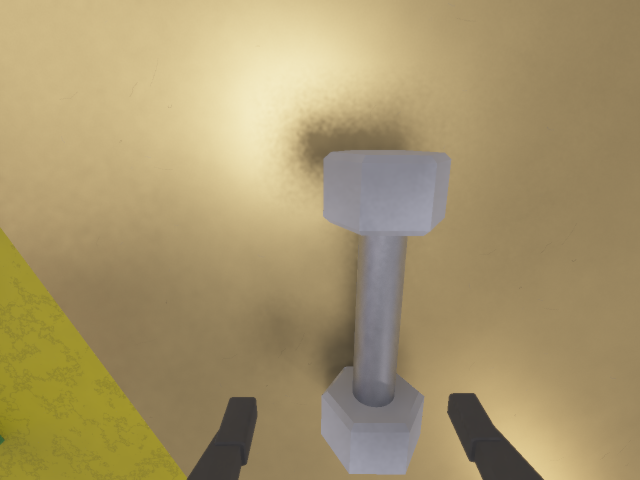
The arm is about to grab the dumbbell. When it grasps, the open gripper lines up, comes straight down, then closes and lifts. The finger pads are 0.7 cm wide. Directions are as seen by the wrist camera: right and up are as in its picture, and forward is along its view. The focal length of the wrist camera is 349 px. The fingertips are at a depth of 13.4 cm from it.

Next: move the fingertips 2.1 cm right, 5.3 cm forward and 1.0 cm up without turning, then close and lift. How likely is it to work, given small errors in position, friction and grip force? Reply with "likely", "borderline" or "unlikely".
borderline

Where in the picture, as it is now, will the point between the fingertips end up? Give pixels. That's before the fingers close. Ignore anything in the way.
(381, 339)

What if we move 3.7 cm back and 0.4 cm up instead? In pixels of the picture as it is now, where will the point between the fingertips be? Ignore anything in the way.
(364, 453)

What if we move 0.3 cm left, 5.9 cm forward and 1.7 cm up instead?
(337, 324)

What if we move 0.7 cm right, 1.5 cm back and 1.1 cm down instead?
(376, 458)

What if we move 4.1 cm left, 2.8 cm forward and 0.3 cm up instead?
(258, 370)

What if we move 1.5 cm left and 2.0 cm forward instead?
(313, 383)

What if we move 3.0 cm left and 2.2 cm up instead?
(274, 347)

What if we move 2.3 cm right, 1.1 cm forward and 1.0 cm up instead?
(404, 368)

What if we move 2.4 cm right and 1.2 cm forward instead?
(406, 391)
